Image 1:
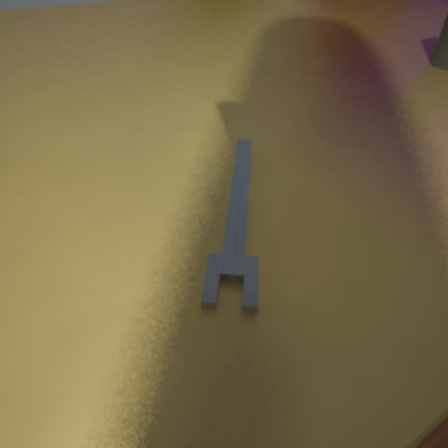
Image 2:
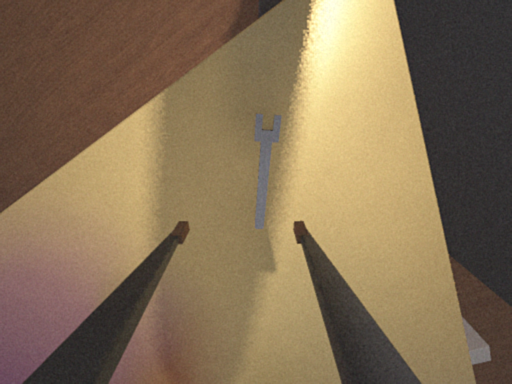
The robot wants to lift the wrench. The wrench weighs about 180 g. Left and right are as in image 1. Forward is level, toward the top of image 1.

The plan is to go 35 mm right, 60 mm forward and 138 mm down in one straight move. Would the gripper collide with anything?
No.
